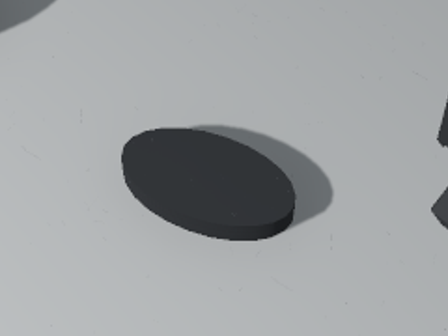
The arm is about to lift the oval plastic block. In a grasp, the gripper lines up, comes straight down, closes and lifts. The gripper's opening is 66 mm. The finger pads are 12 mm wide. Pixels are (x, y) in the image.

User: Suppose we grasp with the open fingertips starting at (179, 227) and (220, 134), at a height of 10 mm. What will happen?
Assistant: It's held firmly, and lifts cleanly.
